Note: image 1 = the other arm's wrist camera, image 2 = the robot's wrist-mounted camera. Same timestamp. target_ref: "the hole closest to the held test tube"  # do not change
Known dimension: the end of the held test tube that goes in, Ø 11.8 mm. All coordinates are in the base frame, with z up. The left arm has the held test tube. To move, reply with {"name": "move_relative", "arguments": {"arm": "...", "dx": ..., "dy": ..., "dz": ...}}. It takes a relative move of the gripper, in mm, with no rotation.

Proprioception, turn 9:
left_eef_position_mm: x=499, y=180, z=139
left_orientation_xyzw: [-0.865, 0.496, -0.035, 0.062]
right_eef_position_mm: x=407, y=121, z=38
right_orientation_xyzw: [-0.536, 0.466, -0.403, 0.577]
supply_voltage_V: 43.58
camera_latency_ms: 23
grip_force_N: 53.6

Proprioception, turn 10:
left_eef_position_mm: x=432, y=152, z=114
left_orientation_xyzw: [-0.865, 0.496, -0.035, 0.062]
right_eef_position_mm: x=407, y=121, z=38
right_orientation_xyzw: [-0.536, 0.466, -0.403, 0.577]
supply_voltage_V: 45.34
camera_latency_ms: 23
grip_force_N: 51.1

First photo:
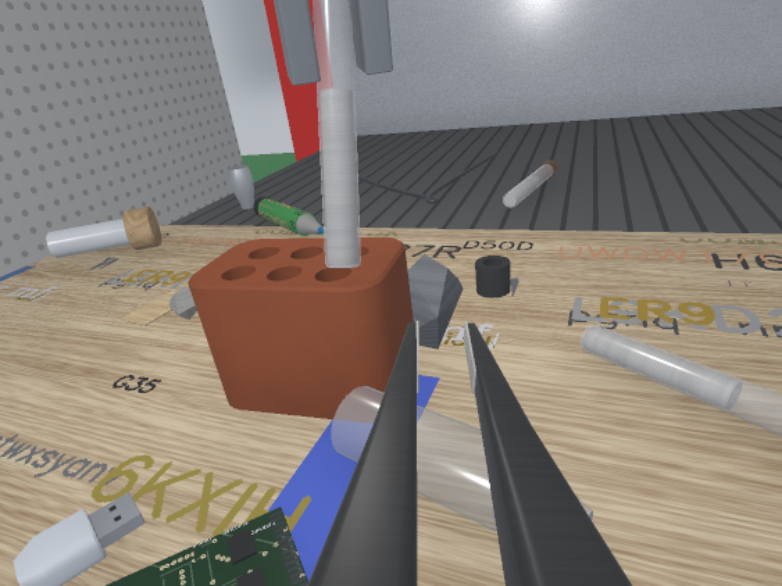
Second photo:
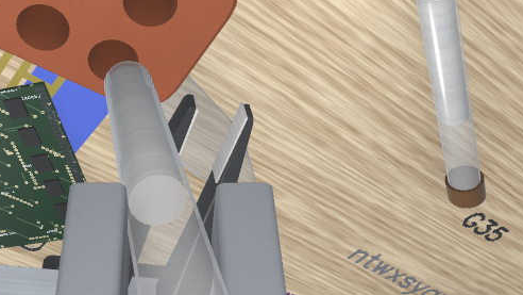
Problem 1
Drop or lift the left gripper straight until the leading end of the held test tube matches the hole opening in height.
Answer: {"name": "move_relative", "arguments": {"arm": "left", "dx": 0, "dy": 0, "dz": -4}}

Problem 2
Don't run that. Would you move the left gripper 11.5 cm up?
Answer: {"name": "move_relative", "arguments": {"arm": "left", "dx": 0, "dy": 0, "dz": 115}}
